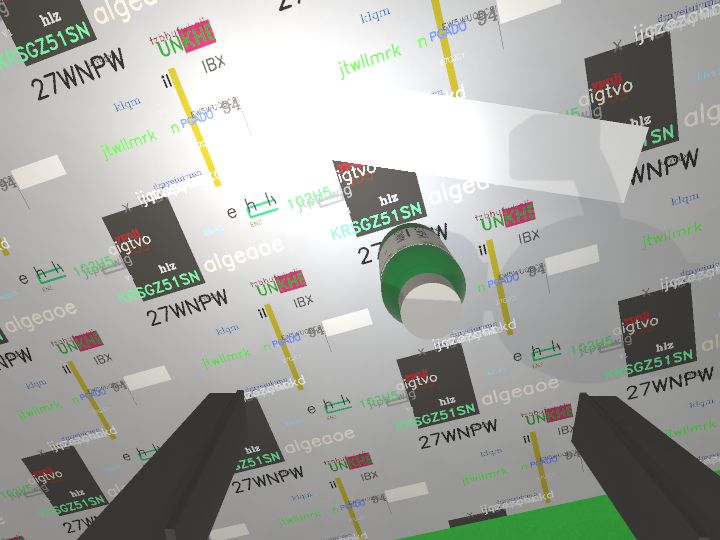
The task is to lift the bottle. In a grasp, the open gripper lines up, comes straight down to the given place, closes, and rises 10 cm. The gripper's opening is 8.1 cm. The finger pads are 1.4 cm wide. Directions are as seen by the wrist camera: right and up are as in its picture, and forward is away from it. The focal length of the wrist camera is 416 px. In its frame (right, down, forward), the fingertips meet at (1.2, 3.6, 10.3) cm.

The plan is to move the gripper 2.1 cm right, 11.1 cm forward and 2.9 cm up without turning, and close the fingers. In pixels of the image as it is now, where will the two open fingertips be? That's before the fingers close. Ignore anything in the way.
(345, 282) and (504, 283)

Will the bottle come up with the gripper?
Yes
